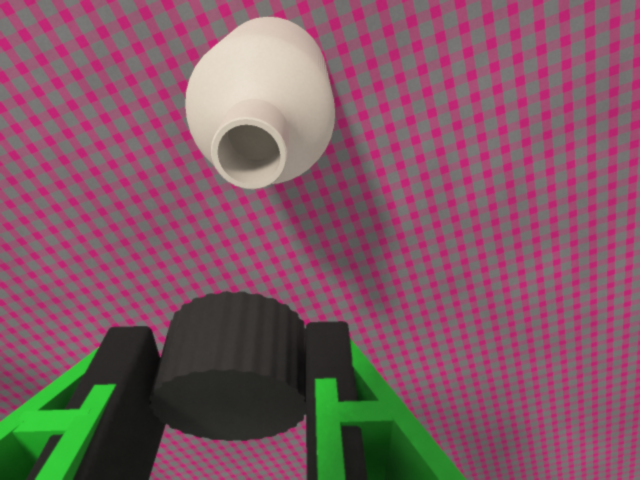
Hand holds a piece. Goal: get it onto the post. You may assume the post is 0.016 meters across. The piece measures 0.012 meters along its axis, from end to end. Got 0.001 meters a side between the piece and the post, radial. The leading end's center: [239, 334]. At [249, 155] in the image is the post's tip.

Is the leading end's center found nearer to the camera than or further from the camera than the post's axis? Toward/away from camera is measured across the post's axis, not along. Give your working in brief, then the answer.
Leading end at [239, 334], post at [249, 155]
Gap along the axis ≈ 34.9 mm
Pushed straight on, it lands at [259, 225]
Its miss has a component of 65.3 px further from the camera
Scale that way ≈ 4.05 px/mm
Offset = 65.3 / 4.05 = 16.1 mm
=> Further

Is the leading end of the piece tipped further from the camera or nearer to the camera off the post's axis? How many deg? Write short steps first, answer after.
If it were straight, the piece would be seen about 46° from end-on
It's seen about 56° from end-on
Its back end leans 56 - 46 = 10° further from the camera, so its leading end points nearer to the camera
=> Nearer, 10°

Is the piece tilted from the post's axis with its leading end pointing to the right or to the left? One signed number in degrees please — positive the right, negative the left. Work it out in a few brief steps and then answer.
Leading end at [239, 334]
10 mm back along its center line: [232, 393]
If it were straight, that would be at [230, 385]
The difference has a component of 3.8 px to the right
At about 7.04 px/mm, that's 3.8 / 7.04 = 0.5 mm
Its back end leans asin(0.5 / 10) = 3° that way, so its leading end points to the left
=> -3

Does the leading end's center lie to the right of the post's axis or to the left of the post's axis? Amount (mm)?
Right, 5.5 mm
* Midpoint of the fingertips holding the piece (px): [235, 363]
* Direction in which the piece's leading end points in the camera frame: [-0.03, -0.68, 0.73]
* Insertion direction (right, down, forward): [-0.03, -0.54, 0.84]
